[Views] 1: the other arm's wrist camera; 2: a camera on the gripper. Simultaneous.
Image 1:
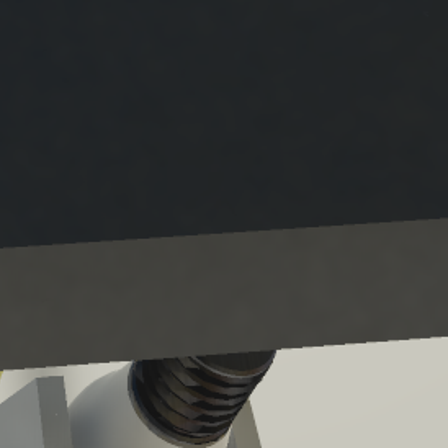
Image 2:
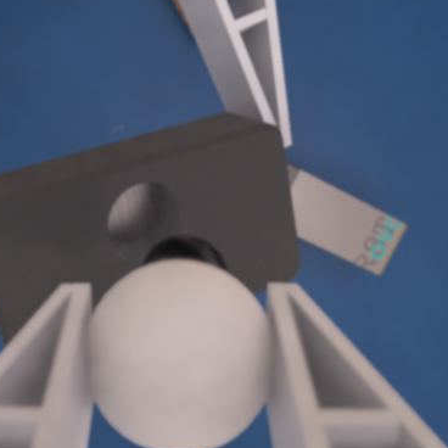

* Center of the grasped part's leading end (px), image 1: (225, 321)
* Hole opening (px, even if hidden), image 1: (243, 250)
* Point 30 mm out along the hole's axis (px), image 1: (231, 427)
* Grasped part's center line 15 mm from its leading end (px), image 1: (170, 411)
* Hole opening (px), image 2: (149, 223)
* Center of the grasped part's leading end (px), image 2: (184, 274)
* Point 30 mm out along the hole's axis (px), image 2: (230, 289)
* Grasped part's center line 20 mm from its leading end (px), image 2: (180, 336)
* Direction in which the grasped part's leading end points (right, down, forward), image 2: [0.08, -0.26, 0.96]
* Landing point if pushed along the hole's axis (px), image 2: (148, 243)
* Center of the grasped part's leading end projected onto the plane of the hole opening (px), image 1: (231, 223)
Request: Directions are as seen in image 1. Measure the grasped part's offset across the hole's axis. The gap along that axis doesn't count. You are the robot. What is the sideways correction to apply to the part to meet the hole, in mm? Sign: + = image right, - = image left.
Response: +1 mm
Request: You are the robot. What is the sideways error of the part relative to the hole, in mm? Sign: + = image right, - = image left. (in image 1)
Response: -1 mm
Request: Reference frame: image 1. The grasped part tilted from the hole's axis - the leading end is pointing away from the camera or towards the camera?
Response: Away
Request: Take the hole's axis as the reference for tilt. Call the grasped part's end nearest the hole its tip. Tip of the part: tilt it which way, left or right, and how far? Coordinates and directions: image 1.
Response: 21° to the left
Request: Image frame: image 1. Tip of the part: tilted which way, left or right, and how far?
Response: 21° to the right
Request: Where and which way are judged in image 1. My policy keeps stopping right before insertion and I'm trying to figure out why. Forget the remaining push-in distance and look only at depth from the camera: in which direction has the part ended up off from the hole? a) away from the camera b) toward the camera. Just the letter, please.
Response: a
